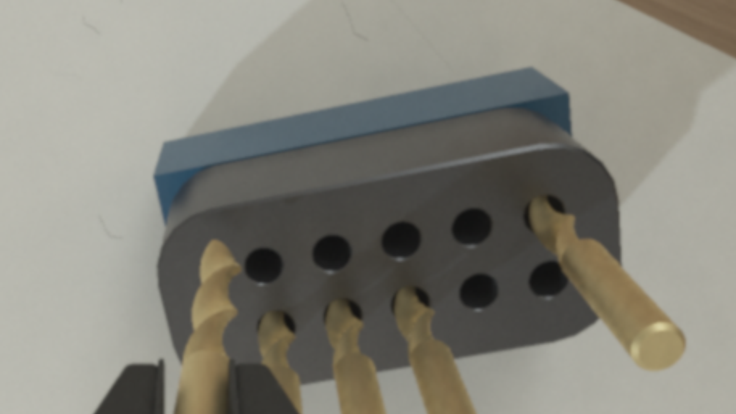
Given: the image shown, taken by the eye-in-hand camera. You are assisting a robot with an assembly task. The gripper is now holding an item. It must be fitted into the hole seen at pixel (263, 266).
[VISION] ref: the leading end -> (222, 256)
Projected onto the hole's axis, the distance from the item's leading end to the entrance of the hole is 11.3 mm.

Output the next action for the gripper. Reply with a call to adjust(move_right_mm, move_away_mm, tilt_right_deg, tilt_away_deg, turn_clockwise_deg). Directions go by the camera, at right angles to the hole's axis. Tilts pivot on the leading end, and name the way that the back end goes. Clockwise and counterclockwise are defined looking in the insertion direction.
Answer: adjust(6.7, 5.8, 2, -2, 0)
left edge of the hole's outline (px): (244, 266)
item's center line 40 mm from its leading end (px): (205, 377)
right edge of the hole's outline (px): (283, 266)
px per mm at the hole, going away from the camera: 5.6
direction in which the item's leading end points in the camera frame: [0.07, -0.45, 0.89]
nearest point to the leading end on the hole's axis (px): (264, 291)
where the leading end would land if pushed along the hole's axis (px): (224, 233)
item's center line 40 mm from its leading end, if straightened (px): (215, 368)
